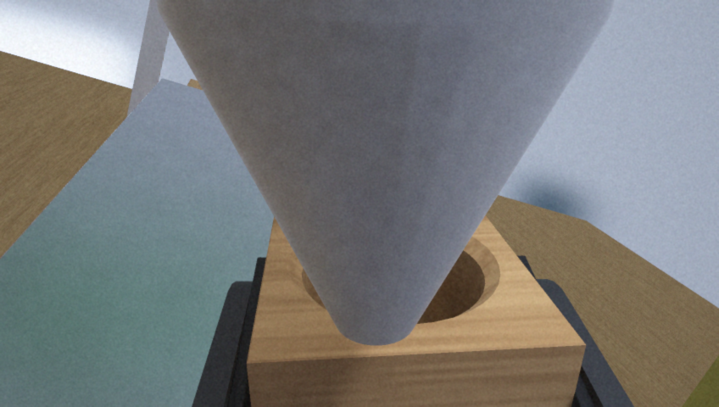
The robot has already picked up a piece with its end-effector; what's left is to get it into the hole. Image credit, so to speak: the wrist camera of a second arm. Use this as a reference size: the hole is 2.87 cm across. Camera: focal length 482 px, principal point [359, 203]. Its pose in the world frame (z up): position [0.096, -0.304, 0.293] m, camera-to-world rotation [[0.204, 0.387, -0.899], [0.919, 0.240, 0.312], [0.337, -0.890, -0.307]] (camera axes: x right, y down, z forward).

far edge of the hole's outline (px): [393, 220]
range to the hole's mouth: 7.6 cm
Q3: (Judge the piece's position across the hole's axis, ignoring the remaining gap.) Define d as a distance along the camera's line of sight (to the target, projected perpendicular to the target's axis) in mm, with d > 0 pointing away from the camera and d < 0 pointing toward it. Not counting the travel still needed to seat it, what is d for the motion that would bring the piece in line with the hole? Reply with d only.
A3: 31
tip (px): [374, 319]
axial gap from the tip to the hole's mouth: 12 mm
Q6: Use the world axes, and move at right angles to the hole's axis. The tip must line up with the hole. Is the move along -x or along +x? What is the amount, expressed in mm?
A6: -x, 30 mm
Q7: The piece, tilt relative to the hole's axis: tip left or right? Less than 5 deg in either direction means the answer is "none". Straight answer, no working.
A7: none
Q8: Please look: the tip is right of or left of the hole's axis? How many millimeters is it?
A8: left, 2 mm
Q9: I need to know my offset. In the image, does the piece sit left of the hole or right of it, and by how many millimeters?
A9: Left of it, 2 mm
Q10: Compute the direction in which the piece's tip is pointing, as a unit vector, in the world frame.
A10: [0.00, 0.34, -0.94]
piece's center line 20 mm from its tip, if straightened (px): [379, 87]
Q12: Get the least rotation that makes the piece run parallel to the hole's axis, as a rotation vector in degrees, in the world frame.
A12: [0, 0, 0]
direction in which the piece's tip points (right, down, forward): [0.00, 0.92, 0.39]
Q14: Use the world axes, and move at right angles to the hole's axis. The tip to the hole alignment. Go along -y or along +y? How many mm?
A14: +y, 10 mm
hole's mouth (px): [392, 259]
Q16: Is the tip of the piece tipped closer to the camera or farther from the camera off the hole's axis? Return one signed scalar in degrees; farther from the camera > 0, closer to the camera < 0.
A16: 0.0
